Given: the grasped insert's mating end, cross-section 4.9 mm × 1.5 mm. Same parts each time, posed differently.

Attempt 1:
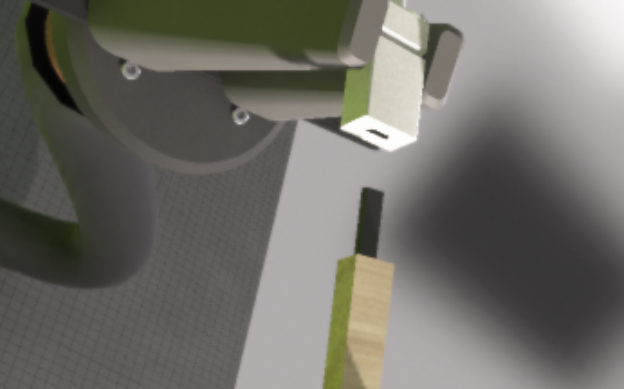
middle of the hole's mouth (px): [378, 133]

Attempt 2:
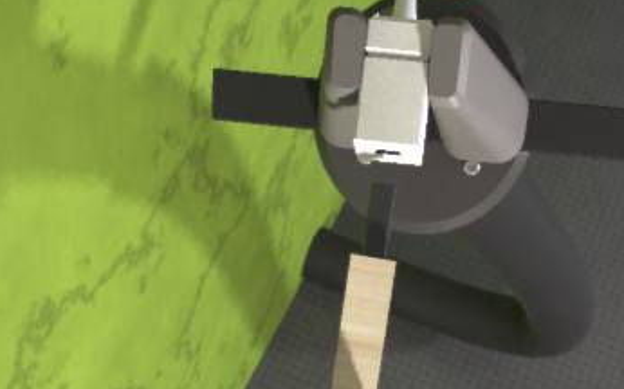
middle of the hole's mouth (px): [388, 152]
